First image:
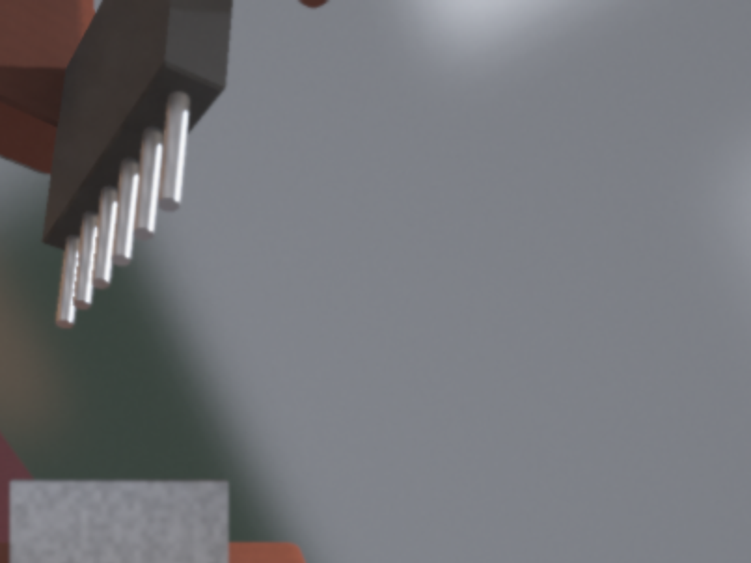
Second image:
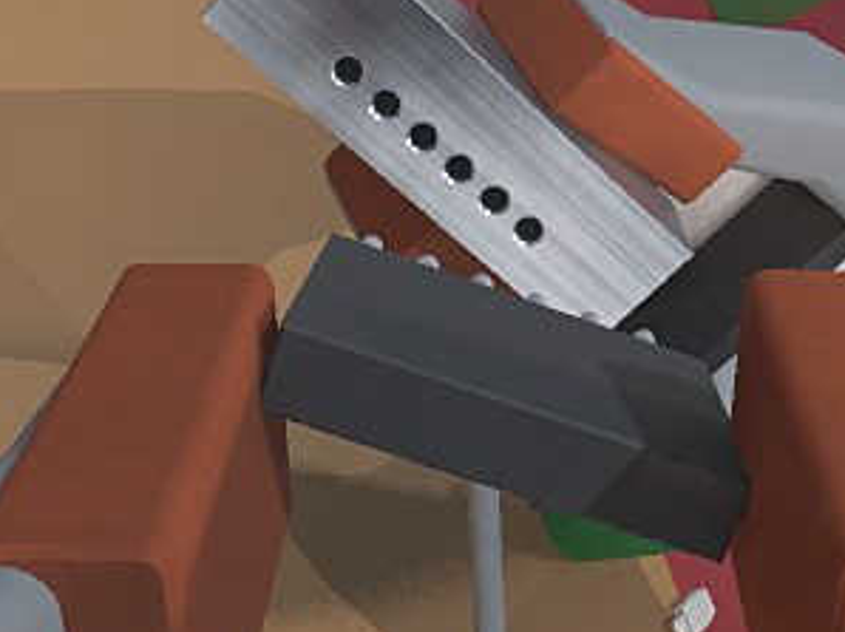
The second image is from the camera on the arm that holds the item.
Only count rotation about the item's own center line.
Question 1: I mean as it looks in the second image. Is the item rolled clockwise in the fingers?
yes
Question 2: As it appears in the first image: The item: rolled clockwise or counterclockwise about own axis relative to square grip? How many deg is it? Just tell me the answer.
19.1° counterclockwise
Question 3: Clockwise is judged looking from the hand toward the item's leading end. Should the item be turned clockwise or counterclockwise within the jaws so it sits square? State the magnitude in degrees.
19.1° counterclockwise
